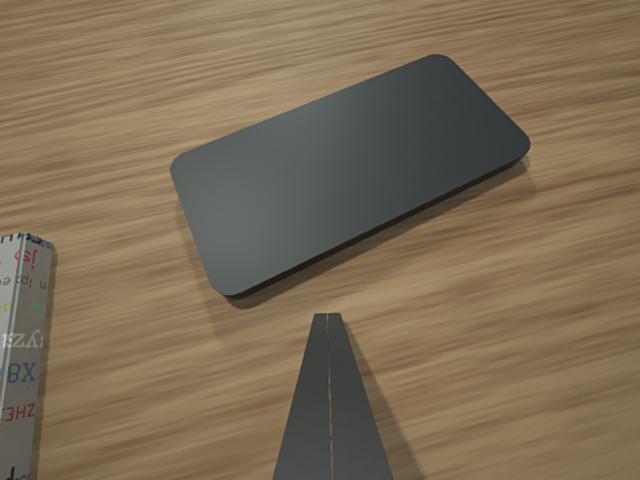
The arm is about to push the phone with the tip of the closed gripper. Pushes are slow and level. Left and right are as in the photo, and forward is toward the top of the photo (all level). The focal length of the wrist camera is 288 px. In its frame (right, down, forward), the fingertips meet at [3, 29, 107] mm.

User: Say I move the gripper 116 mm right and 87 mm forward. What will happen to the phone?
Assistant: It slides along with almost no turn.
